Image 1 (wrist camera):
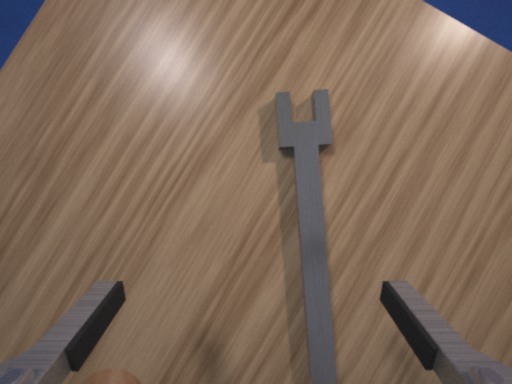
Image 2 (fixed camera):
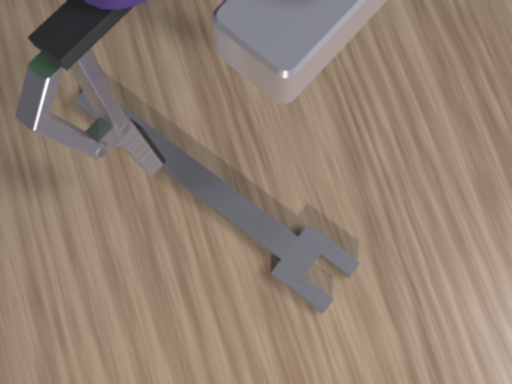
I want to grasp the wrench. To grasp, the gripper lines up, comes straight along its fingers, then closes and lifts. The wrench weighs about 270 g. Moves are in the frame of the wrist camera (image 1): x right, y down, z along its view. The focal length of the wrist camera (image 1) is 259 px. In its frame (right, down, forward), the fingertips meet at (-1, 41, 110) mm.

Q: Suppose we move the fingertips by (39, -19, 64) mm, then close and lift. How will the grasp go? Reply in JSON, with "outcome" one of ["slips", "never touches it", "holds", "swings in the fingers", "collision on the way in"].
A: {"outcome": "holds"}
